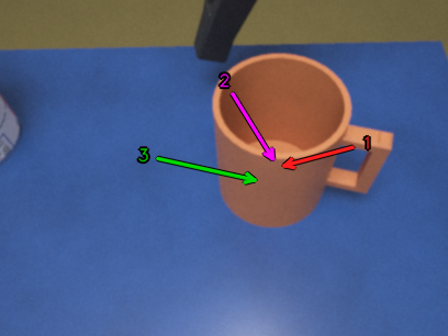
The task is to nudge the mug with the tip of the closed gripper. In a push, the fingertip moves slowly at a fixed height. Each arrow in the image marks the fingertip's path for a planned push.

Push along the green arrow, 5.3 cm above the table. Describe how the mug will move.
It slides, and turns counterclockwise by about 25° (seen from above).

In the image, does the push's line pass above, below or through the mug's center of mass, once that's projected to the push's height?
Below it

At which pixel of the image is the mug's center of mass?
(283, 155)

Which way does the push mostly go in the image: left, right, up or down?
right
